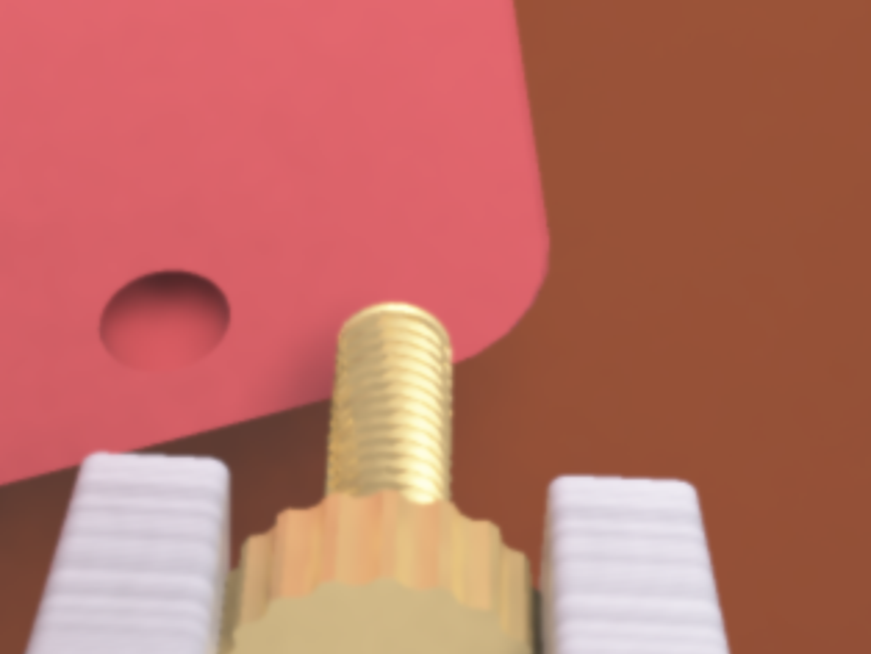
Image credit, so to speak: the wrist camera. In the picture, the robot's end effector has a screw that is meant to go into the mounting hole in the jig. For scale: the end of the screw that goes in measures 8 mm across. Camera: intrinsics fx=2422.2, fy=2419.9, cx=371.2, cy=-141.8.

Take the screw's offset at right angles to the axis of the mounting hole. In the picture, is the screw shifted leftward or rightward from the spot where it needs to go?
It's shifted rightward.
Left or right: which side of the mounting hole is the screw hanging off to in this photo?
right
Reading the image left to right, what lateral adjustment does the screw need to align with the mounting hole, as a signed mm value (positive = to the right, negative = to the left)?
-15 mm
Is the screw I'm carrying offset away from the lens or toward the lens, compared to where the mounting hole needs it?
It's offset toward the lens.
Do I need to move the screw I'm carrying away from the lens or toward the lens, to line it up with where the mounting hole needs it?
I need to move it away from the lens.
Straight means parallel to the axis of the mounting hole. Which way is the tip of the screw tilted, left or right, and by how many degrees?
Right, 14 degrees
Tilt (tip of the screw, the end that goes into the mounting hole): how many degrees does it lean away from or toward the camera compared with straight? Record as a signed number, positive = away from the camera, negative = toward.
3°
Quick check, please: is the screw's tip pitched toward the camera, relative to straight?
No
